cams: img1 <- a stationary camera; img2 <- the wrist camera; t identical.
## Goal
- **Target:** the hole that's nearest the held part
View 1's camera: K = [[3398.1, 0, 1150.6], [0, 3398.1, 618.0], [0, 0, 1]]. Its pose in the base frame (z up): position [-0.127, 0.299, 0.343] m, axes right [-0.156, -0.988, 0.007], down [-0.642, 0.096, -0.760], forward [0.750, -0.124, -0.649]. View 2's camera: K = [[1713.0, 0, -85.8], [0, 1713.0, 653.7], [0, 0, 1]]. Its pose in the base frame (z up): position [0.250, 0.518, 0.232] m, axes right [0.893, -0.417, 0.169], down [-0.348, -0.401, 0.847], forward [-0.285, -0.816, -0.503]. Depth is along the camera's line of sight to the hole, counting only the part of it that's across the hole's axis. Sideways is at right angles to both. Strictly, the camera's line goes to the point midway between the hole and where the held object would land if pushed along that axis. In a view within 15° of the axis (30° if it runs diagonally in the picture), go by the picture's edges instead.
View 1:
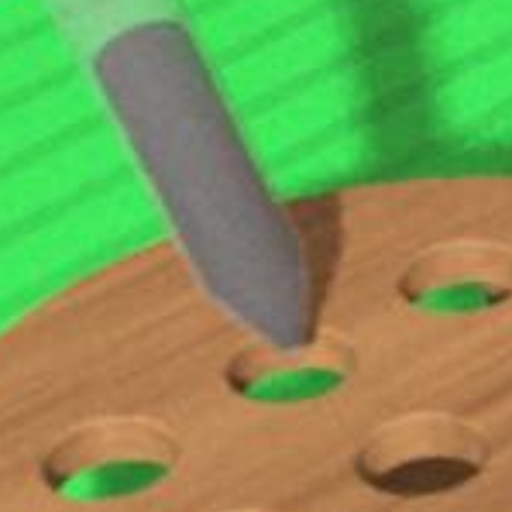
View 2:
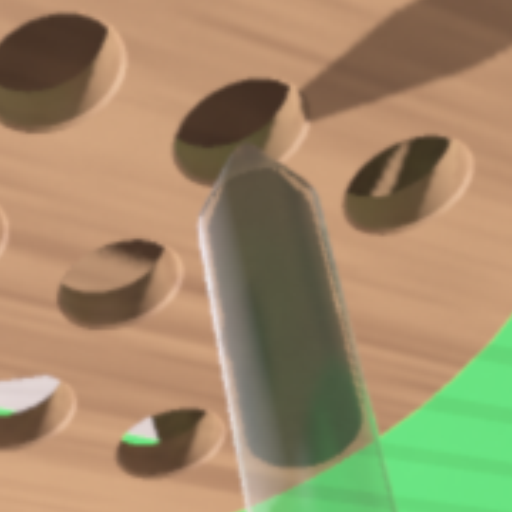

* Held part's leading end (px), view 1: [293, 346]
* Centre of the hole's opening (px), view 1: [291, 363]
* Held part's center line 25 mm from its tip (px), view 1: [218, 202]
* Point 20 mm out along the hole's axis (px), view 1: [266, 236]
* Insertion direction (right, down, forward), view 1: [-0.01, 0.76, 0.65]
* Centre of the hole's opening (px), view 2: [241, 134]
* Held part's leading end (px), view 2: [245, 156]
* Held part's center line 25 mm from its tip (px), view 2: [272, 283]
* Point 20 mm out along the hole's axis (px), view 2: [286, 251]
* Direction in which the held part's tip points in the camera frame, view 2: [0.00, -0.77, 0.64]
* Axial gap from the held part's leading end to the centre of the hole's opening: 3.0 mm
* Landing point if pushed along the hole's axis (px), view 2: [239, 139]
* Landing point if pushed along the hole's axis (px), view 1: [296, 364]
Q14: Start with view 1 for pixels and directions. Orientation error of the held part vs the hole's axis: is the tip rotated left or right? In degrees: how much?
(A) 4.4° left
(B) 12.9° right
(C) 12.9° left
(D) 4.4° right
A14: B
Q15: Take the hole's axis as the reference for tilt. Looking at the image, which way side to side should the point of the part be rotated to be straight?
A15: Left
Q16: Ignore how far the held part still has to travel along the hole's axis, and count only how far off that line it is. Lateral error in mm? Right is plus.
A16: 0.7 mm
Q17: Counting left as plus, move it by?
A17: 0.7 mm
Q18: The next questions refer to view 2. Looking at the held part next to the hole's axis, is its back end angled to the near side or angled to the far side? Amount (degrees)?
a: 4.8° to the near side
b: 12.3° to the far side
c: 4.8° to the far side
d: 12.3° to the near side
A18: d
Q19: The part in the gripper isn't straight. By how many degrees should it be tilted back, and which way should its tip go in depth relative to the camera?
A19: 12.3°, tip toward the camera
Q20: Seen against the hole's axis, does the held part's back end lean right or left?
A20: Left
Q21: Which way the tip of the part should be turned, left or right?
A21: It should be turned to the left.
